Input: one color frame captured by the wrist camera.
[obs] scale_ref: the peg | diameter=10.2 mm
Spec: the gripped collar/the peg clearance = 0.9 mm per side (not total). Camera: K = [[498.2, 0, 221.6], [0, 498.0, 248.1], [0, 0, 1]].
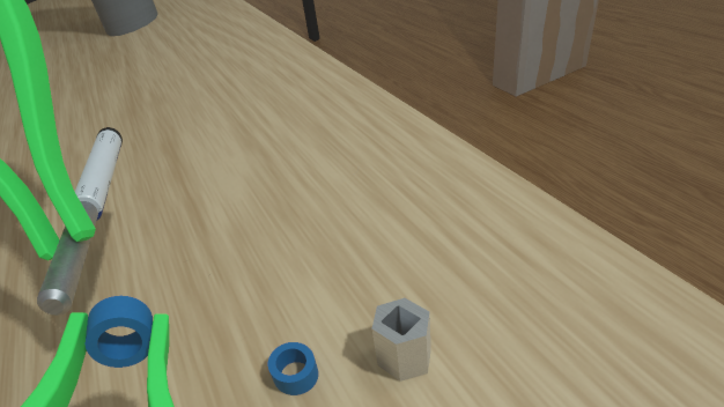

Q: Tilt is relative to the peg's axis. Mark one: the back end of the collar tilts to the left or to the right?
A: right
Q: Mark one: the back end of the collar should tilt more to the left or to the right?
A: left
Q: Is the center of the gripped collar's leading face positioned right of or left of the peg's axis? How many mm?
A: 20 mm right
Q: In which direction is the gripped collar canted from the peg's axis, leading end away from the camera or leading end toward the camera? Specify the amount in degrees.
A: 2° away
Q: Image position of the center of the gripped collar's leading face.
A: (120, 320)
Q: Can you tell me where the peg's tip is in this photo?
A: (52, 306)
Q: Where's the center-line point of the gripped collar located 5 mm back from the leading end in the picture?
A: (120, 331)
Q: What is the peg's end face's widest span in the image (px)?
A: 22
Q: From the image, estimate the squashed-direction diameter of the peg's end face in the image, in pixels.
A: 16
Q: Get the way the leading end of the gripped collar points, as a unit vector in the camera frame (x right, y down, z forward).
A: [-0.15, -0.54, 0.83]
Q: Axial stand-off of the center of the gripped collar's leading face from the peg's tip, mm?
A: 5 mm
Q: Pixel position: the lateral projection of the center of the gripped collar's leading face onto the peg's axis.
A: (48, 318)
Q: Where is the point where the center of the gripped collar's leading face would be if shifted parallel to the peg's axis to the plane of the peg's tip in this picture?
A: (122, 308)
